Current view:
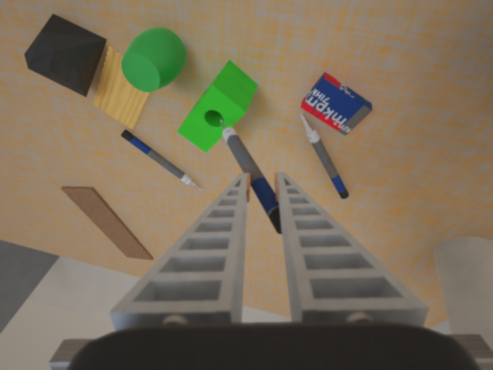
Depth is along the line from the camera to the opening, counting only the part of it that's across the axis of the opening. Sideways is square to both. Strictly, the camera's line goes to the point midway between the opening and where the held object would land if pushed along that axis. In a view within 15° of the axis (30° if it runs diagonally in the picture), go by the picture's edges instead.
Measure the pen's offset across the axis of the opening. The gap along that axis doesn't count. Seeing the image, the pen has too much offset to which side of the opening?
The right
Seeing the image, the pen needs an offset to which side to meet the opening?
The left
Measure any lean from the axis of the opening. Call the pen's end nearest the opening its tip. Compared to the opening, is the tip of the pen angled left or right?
Left.
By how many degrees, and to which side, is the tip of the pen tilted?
26° to the left
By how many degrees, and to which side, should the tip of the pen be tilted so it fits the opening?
26° to the right
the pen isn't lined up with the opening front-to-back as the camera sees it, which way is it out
forward, toward the camera
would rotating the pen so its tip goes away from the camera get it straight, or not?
no
